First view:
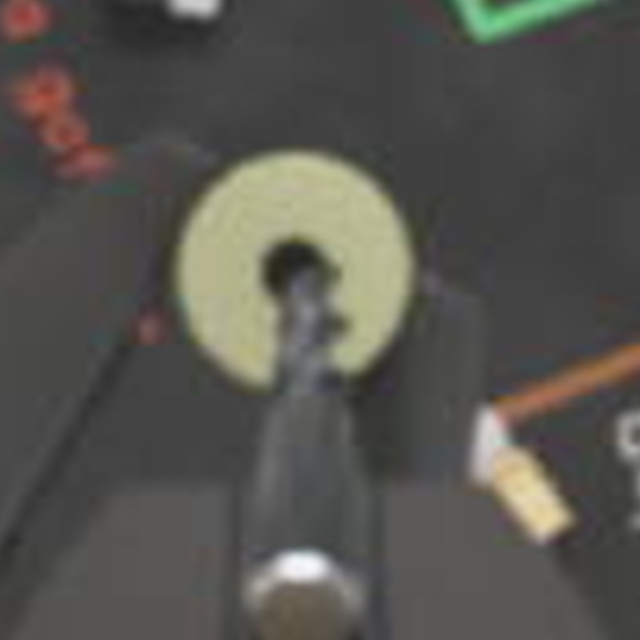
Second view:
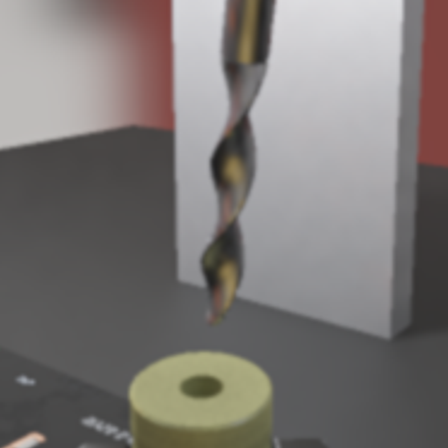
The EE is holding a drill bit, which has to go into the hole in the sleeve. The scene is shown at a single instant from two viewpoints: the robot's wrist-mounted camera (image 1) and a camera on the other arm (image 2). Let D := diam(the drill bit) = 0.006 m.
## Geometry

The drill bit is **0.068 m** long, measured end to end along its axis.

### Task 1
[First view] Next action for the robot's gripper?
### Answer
Tilt the drill bit's tail end 11.9° up in the image, pivoting on its leading end. Shift the drill bit 1.8 mm left and 1.3 mm up in the image. Then push it straight in.
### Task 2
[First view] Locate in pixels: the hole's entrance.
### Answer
(294, 272)
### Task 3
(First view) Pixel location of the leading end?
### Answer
(316, 291)
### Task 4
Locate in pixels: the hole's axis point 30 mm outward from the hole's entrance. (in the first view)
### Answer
(293, 282)
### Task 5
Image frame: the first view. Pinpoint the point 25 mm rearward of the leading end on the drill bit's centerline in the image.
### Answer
(312, 378)
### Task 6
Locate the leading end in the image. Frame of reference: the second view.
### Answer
(217, 313)
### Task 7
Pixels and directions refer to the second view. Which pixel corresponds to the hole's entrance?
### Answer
(201, 386)
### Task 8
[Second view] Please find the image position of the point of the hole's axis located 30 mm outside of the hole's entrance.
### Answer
(200, 186)
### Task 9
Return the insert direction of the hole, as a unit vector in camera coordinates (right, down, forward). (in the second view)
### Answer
[-0.01, 0.96, 0.27]
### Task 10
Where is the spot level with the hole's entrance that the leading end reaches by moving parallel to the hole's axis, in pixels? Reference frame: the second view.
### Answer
(217, 387)
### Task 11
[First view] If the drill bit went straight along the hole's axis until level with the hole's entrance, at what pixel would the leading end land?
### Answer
(315, 287)
